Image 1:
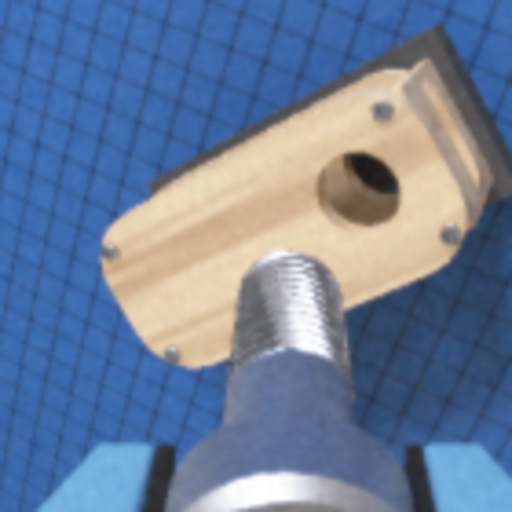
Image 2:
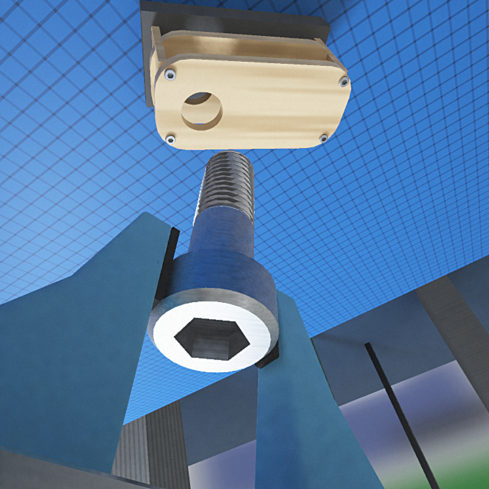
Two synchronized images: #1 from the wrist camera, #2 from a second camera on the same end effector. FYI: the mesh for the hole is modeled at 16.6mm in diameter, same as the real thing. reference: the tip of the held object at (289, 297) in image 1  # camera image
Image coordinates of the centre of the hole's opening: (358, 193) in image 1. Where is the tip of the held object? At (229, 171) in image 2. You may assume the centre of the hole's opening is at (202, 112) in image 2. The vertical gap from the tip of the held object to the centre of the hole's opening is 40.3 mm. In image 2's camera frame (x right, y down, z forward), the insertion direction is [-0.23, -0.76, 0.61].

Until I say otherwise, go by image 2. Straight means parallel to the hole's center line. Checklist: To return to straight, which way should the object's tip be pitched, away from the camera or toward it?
The tip should be pitched 14° toward the camera.
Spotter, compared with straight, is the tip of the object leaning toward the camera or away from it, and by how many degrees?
Away from the camera, 14°
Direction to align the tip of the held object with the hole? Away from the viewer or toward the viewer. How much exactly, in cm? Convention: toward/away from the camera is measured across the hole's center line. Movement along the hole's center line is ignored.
0.20 cm away
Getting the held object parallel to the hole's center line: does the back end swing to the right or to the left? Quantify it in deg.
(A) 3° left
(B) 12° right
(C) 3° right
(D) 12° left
B
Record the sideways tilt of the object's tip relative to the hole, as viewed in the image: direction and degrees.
Right, 12°
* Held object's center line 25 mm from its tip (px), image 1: (289, 379)
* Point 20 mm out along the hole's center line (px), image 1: (328, 229)
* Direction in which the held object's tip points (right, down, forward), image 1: [0.00, -0.30, 0.95]
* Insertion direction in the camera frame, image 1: [0.32, -0.29, 0.90]
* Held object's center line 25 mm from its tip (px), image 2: (224, 217)
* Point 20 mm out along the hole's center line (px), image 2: (211, 142)
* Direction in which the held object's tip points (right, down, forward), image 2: [0.02, -0.64, 0.77]
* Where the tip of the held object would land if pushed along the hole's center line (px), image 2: (207, 105)
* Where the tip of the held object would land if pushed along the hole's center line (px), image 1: (356, 210)
